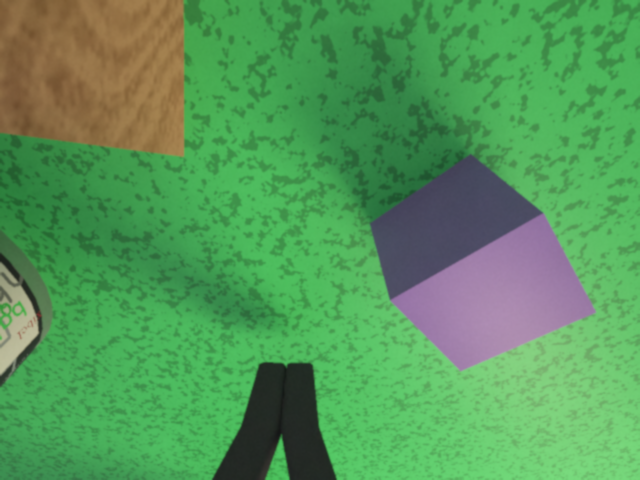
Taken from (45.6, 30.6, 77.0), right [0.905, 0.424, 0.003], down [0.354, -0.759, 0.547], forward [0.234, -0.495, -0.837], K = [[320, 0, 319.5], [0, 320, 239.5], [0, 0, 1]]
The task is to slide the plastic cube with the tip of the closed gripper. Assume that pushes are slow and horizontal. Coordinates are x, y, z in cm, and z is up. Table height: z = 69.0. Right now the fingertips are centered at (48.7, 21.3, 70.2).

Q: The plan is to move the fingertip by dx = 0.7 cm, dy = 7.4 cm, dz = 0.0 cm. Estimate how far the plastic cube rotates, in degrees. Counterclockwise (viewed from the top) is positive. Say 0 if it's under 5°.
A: -53
